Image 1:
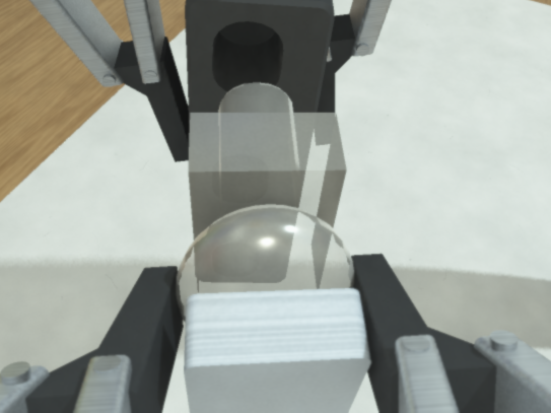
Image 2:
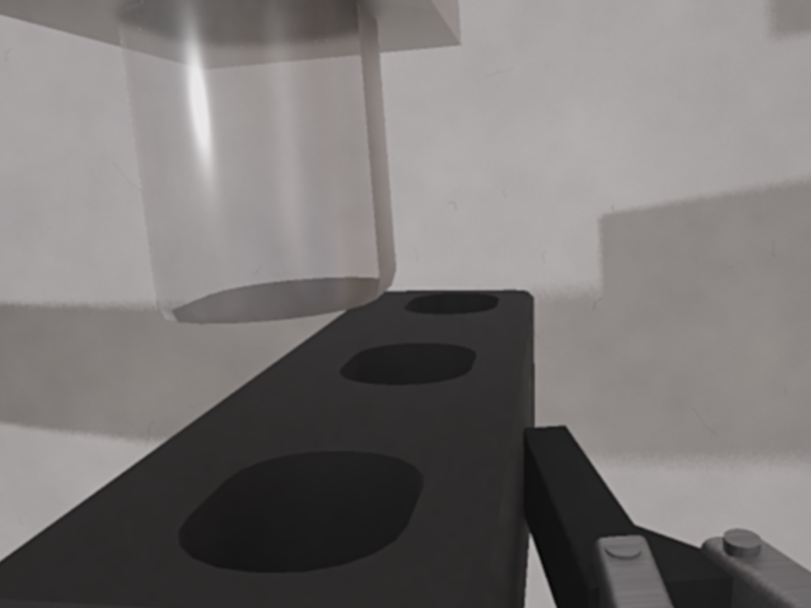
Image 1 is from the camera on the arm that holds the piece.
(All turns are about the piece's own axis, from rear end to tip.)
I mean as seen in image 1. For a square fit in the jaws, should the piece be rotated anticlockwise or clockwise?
Anticlockwise
